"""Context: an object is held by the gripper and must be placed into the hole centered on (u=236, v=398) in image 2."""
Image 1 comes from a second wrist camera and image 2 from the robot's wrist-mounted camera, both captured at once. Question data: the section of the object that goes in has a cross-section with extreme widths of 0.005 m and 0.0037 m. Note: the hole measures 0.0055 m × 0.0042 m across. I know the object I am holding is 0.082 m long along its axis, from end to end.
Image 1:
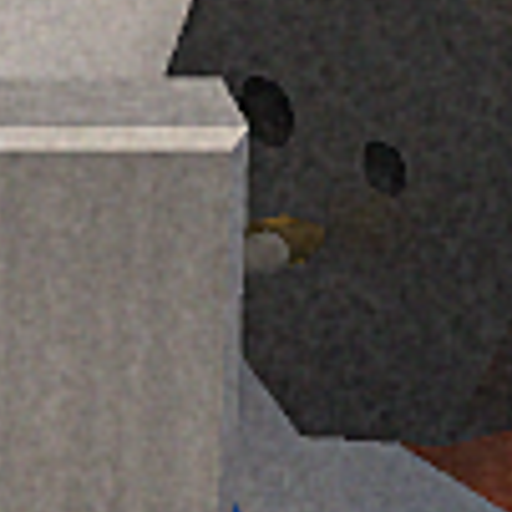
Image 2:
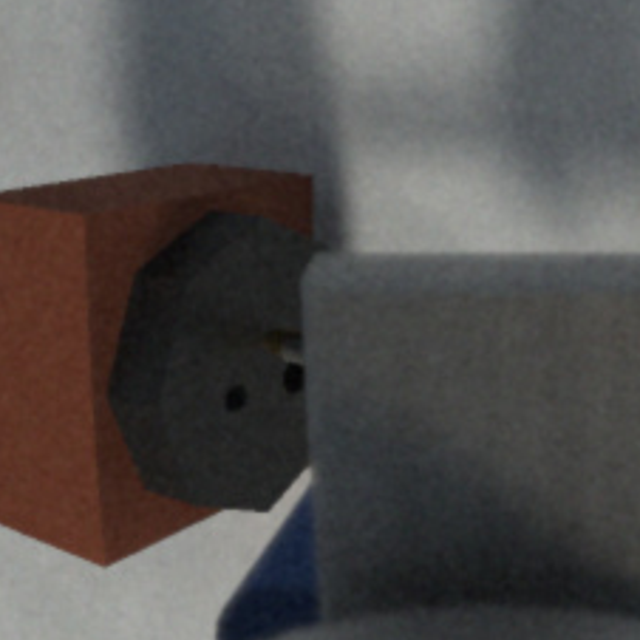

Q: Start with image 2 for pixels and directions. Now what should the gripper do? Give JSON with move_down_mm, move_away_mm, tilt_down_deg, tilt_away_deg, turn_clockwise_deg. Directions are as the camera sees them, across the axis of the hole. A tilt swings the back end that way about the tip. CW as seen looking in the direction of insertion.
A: {"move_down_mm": 10.0, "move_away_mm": -3.3, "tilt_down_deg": 0, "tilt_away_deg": 1, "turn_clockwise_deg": 7}

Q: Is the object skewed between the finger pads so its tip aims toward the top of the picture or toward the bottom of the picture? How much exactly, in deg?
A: Down, 0.1°

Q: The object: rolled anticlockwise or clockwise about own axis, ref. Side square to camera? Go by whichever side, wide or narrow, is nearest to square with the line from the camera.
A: Anticlockwise

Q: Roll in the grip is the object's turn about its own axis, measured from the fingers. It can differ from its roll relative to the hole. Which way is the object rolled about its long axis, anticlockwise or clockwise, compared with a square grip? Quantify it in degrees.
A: Anticlockwise, 3.2°
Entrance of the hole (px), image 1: [383, 168]
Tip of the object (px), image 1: [315, 234]
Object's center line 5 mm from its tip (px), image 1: [267, 244]
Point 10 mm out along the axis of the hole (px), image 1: [284, 186]
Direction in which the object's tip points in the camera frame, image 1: [0.87, -0.12, 0.47]
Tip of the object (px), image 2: [266, 338]
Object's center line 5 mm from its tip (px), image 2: [291, 343]
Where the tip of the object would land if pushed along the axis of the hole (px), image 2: [262, 337]
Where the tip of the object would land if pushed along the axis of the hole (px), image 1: [322, 233]
